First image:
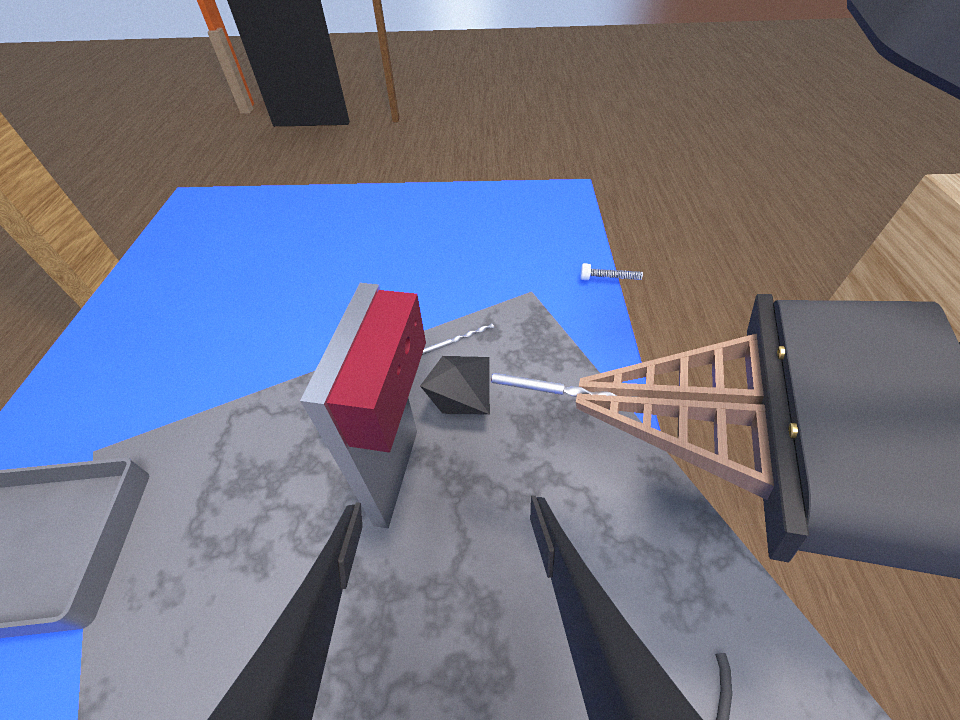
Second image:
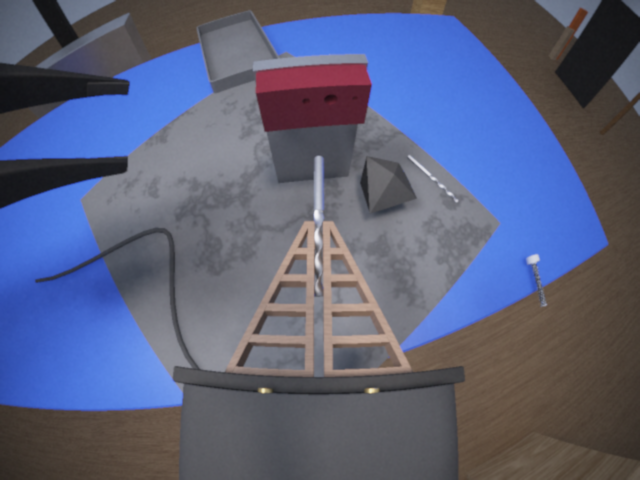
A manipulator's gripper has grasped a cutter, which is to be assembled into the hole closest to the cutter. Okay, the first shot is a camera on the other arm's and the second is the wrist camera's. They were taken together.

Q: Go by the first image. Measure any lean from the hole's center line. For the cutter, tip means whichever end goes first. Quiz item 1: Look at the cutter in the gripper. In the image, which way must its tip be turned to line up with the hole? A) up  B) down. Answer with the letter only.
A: B

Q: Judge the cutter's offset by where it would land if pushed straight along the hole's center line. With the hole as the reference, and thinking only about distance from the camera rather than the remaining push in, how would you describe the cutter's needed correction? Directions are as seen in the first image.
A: Closer to the camera

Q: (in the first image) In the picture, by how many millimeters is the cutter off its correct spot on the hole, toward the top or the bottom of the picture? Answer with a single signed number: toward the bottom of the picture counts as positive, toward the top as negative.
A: -1.6 mm

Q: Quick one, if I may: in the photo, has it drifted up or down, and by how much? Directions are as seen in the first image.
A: Up, 1.6 mm

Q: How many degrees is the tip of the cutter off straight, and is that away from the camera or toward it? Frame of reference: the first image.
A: 7°, away from the camera

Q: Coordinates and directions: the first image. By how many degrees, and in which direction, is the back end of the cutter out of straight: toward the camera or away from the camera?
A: 7°, toward the camera
